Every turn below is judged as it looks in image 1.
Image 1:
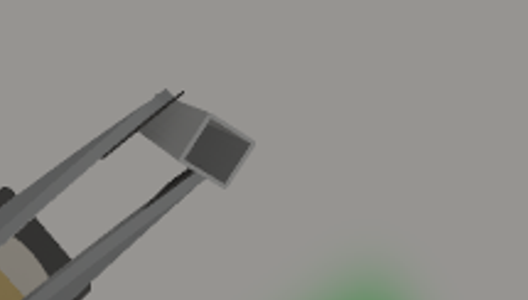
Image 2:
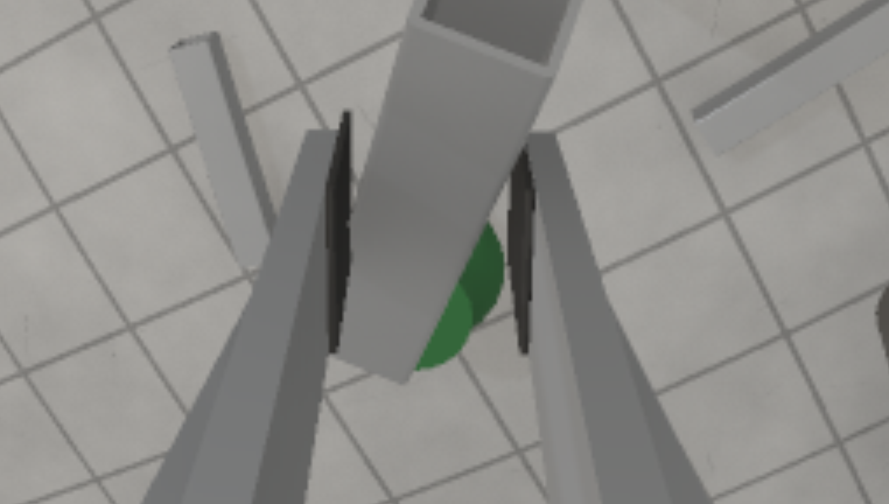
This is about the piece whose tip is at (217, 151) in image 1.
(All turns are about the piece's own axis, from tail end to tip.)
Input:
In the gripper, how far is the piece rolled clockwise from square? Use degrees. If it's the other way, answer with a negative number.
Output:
-19
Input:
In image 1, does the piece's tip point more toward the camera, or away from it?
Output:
Toward
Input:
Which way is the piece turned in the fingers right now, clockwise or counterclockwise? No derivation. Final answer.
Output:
Counterclockwise
